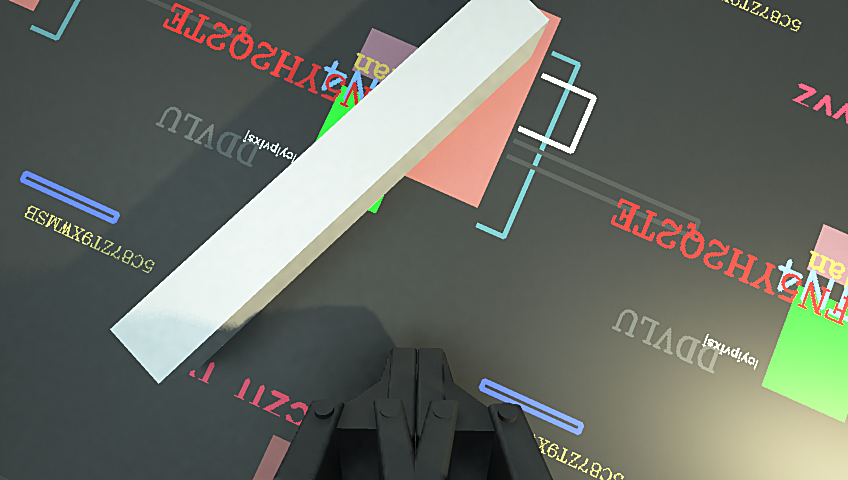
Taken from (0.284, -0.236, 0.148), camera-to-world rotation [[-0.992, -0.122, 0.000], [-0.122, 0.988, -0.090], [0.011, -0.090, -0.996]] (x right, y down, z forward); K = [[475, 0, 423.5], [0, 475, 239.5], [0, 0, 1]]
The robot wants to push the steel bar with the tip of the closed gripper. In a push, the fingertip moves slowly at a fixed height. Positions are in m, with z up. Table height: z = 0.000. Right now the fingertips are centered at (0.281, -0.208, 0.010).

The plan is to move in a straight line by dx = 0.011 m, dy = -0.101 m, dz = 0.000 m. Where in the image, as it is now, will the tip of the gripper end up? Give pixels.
(420, 36)

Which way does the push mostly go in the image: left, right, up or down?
up

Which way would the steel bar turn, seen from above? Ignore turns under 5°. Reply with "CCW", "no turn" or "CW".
CCW

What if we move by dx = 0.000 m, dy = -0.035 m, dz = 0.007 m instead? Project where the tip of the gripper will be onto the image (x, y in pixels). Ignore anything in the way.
(432, 255)

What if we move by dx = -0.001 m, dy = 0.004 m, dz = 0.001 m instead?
(418, 395)

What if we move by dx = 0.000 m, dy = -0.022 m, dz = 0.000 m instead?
(426, 301)

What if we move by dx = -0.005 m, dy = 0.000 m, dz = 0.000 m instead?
(434, 381)

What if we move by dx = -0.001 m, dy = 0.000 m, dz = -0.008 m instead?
(420, 374)
